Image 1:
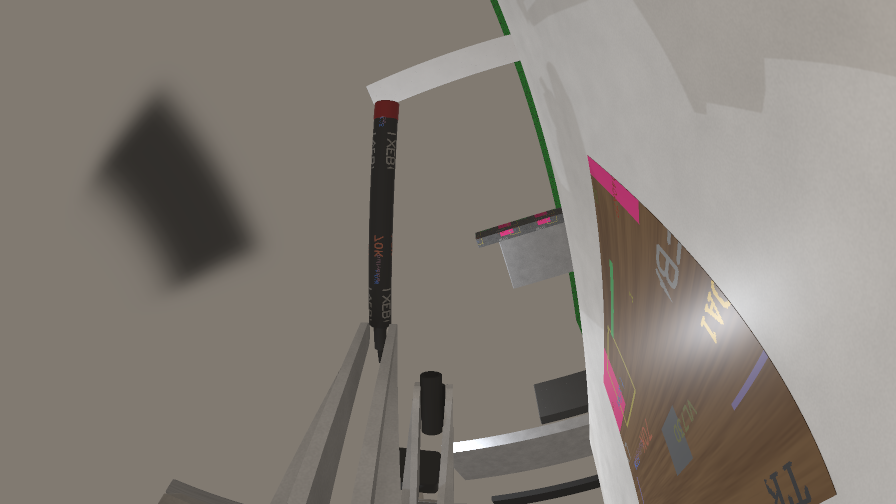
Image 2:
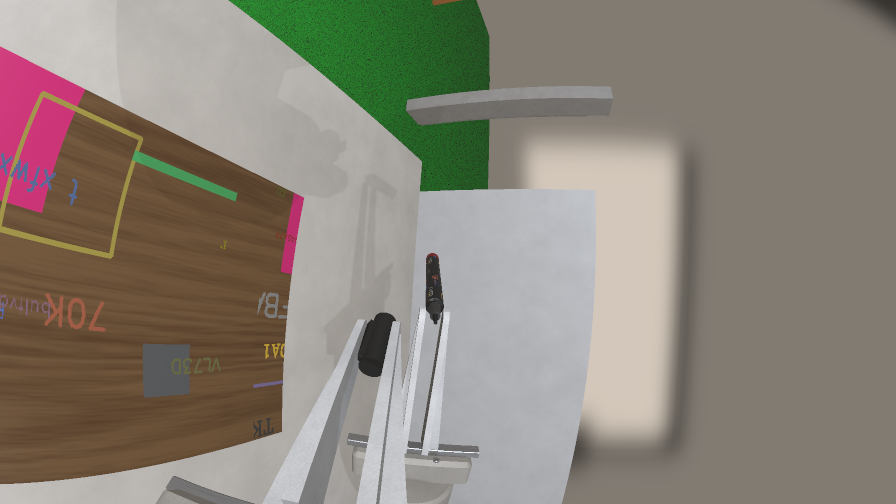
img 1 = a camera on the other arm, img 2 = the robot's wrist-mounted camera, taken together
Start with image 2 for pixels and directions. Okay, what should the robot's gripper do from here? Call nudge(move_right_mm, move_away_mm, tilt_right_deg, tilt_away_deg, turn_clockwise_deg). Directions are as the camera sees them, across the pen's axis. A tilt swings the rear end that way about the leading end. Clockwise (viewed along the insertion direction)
nudge(27.2, 1.1, 3, -11, 0)
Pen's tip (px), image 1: [380, 362]
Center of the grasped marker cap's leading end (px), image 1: [430, 374]
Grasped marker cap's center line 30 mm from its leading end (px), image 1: [431, 422]
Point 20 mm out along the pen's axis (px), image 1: [381, 392]
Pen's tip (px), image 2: [435, 323]
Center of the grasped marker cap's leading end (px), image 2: [385, 321]
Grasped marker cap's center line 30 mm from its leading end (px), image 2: [373, 359]
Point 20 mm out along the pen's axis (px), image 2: [436, 340]
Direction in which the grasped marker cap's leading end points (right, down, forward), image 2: [0.05, -0.44, 0.89]
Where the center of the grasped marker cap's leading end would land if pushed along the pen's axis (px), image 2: [386, 315]
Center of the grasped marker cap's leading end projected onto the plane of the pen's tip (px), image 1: [431, 364]
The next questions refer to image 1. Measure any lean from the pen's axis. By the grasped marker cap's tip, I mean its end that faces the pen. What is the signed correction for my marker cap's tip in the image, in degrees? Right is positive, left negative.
3°
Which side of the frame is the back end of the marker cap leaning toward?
Right
